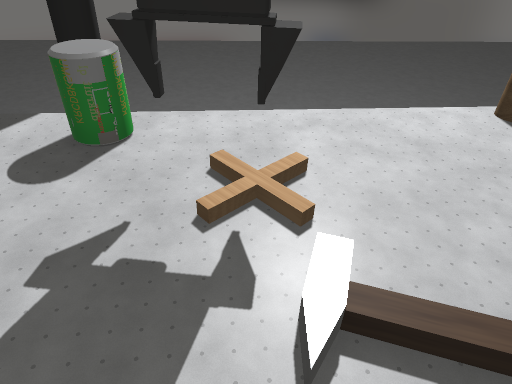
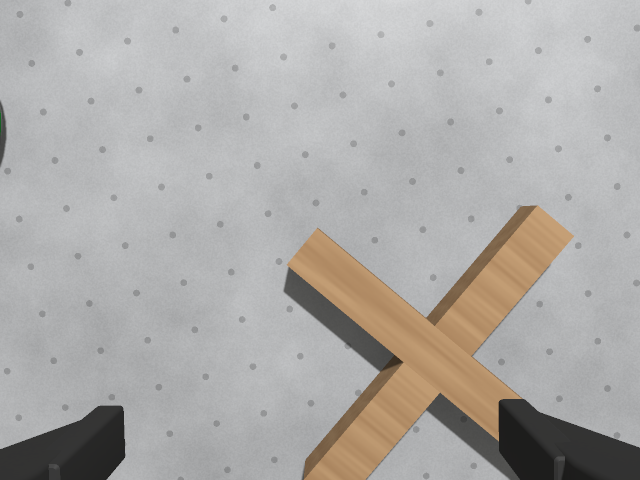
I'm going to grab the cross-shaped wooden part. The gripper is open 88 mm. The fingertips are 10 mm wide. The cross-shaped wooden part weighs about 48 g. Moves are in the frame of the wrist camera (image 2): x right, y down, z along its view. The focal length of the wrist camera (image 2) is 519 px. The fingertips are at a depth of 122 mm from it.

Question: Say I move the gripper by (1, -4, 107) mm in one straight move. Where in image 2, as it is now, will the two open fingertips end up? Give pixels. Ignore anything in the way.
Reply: (218, 333) and (417, 329)

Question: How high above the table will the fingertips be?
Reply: -13 mm

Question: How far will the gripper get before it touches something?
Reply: About 79 mm

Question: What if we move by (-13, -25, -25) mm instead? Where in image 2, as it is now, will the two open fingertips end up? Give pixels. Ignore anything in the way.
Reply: (4, 349) and (472, 340)

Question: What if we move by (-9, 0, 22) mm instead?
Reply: (121, 402) and (436, 397)

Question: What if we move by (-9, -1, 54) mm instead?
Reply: (158, 369) and (417, 365)
